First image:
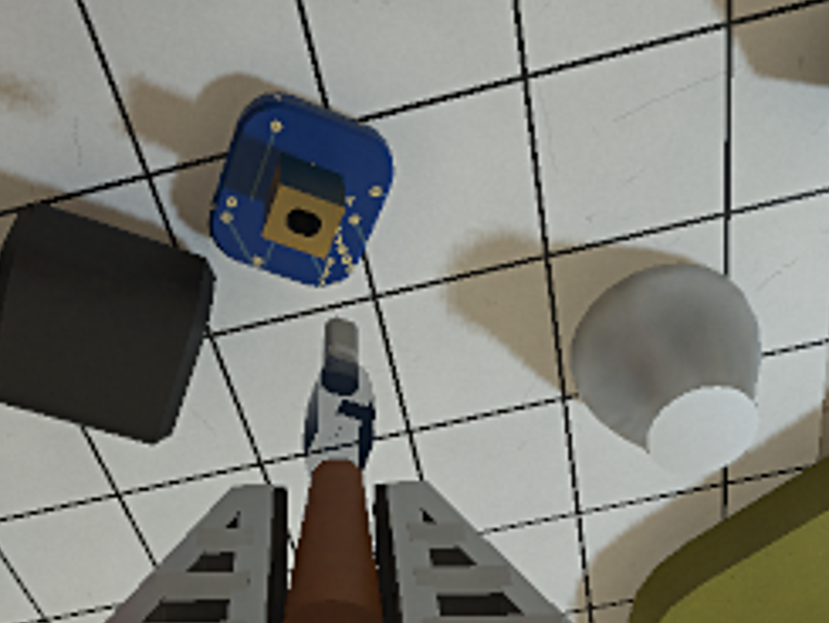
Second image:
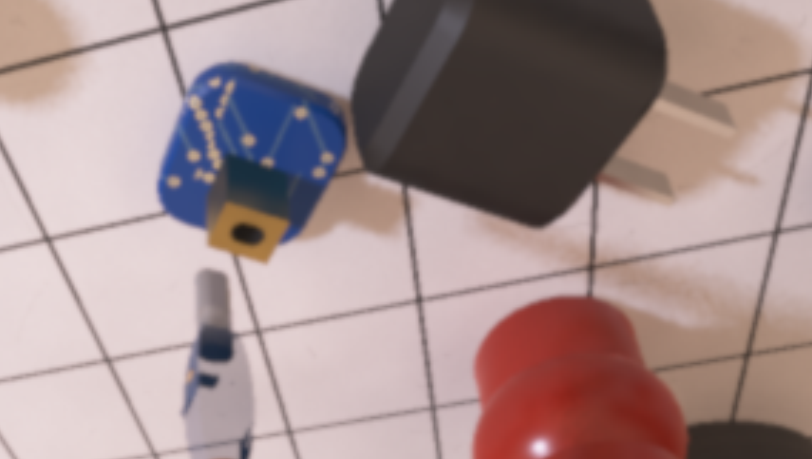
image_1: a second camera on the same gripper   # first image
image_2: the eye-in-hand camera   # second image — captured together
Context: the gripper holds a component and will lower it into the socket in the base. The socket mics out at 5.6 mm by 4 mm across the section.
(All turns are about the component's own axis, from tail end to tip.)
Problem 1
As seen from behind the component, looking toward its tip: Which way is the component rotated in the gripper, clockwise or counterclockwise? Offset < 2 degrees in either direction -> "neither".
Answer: clockwise

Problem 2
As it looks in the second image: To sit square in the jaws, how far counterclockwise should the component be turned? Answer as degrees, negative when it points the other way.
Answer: +20

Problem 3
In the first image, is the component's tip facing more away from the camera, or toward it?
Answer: away
